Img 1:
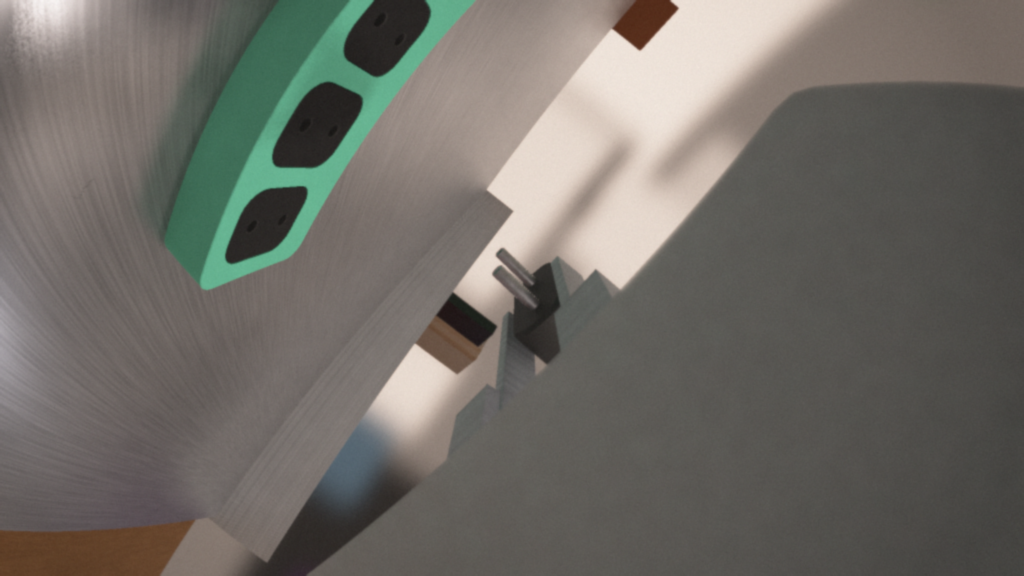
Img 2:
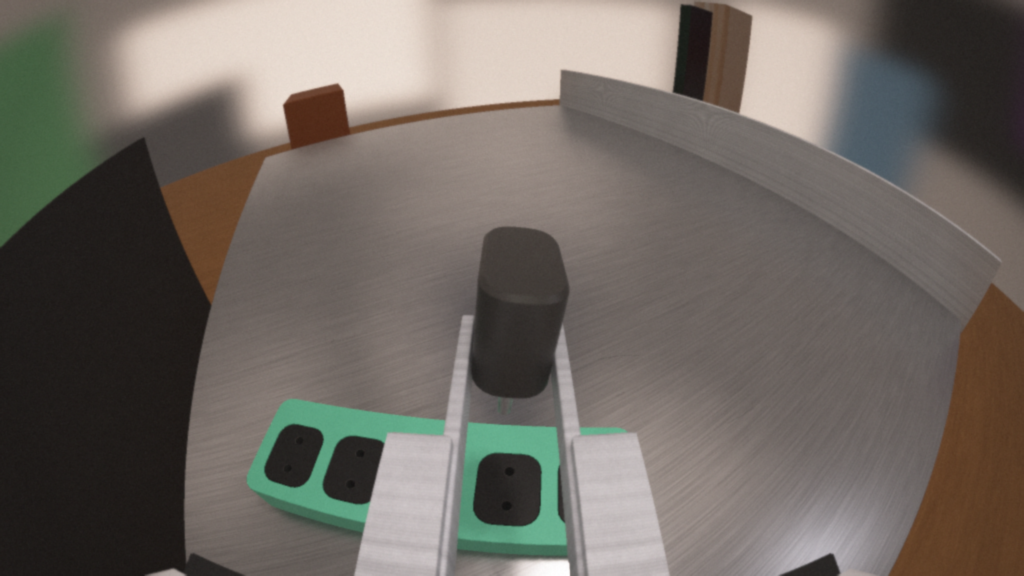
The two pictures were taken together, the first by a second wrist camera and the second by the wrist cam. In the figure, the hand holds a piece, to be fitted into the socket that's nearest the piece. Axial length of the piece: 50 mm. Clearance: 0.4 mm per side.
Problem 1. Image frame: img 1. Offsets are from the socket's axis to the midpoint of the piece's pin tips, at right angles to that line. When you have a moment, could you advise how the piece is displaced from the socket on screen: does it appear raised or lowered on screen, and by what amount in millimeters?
Raised, 1.8 mm
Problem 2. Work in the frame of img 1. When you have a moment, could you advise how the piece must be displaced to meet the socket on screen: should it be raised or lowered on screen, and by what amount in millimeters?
Lowered, 1.8 mm
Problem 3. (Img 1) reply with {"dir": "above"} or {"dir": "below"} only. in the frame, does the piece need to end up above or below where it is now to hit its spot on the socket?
{"dir": "below"}
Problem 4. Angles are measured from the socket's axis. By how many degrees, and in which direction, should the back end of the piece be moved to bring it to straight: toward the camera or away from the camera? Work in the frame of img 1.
7°, toward the camera
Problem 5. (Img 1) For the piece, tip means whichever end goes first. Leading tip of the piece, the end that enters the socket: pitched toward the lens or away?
Toward the lens
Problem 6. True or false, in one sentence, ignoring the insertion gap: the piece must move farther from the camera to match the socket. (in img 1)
False, it must not move farther from the camera.
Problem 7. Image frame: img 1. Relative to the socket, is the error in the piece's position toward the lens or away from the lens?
Away from the lens
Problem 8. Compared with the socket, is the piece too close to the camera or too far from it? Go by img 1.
Too far
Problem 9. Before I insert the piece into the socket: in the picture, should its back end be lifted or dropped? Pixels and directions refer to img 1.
Lifted
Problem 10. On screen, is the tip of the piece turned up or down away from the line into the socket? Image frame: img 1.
up
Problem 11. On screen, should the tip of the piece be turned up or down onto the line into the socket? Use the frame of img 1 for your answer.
down
